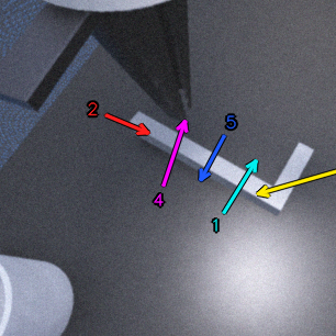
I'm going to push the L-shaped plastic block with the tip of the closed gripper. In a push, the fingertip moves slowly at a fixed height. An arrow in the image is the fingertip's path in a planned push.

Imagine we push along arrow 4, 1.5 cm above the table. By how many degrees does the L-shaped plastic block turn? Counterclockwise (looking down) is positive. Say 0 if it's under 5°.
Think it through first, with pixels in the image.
The push goes from (163, 185) to (184, 121).
In the image, it goes mostly up.
The center of mass is at (226, 165).
The push's line passes left of the center of mass.
Pushing up, left of the center of mass, turns it clockwise.
Answer: -22
